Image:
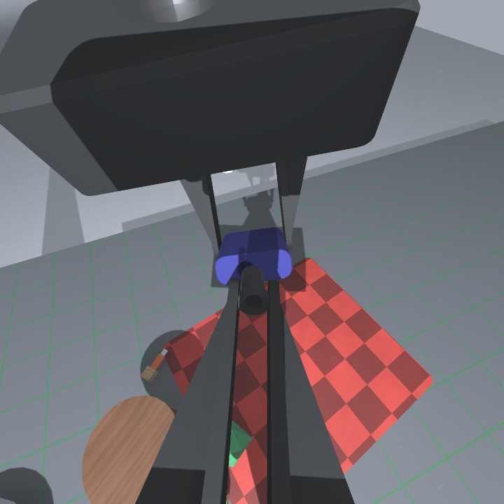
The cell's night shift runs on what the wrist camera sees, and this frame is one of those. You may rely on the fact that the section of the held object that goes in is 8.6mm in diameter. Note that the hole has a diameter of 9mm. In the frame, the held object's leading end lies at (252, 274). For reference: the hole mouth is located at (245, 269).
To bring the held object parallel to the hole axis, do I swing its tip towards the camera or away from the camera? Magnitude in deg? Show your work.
Tip at (252, 274)
10 mm back along its center line: (253, 289)
If it were straight, that would be at (252, 287)
The difference has a component of 2.6 px away from the camera
At about 2.38 px/mm, that's 2.6 / 2.38 = 1.1 mm
Its rear end leans asin(1.1 / 10) = 6° that way, so its tip points towards the camera
Answer: away, 6°

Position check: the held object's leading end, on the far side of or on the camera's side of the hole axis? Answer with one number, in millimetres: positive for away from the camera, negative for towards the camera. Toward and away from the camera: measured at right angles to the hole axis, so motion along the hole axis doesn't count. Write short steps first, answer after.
Tip at (252, 274), hole at (245, 269)
Gap along the axis ≈ 26.6 mm
Pushed straight in, it lands at (252, 250)
Its miss has a component of 18.9 px towards the camera
Scale that way ≈ 1.82 px/mm
Offset = 18.9 / 1.82 = 10.4 mm
Answer: -10.4

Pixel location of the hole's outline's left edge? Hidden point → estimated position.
(237, 268)

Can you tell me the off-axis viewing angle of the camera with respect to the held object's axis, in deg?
33°

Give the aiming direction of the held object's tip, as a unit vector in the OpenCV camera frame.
[-0.01, -0.46, 0.89]
